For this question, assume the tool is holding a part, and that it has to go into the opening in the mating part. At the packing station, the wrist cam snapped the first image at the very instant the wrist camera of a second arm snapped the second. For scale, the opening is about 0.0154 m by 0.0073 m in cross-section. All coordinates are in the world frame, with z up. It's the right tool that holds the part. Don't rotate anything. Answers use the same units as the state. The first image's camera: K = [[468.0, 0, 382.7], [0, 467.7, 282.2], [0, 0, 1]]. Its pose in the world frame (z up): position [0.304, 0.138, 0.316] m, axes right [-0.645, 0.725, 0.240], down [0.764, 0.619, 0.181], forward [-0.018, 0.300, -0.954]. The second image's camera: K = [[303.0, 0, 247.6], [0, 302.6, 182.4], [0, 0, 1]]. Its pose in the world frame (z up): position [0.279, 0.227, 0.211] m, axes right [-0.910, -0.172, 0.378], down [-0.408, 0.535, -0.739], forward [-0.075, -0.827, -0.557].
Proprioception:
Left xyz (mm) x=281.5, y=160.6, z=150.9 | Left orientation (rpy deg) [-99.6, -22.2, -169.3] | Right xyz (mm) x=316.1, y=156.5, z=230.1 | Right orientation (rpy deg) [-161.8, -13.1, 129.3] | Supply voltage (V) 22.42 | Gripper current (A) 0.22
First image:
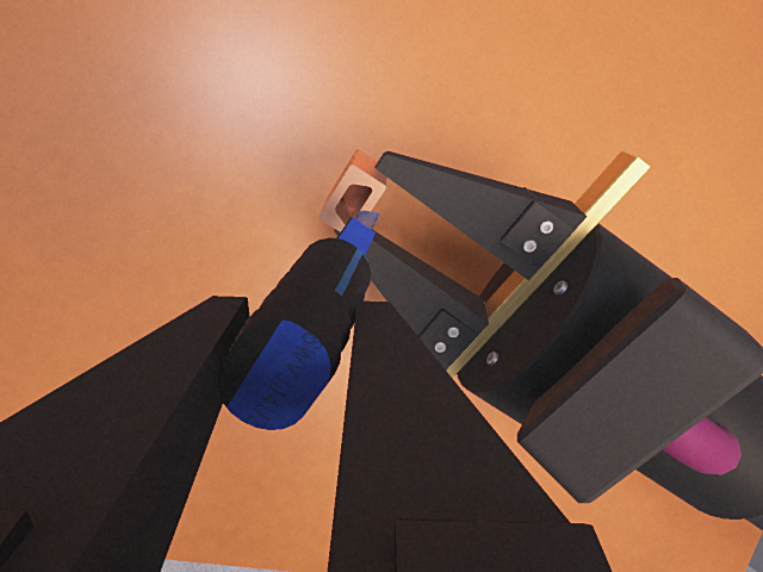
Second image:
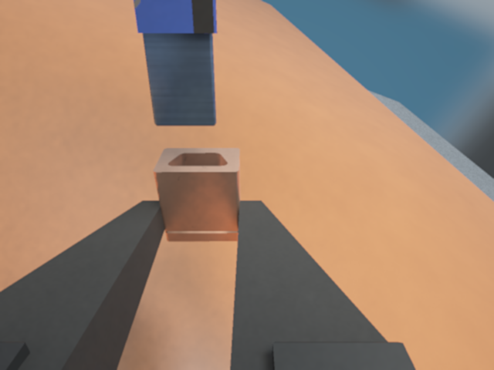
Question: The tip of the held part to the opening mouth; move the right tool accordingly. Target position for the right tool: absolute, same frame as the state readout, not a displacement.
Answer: x=311.4, y=151.4, z=218.9
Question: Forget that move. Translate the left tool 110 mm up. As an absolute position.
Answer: x=281.5, y=160.6, z=260.9
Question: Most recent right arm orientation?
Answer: [-161.8, -13.1, 129.3]
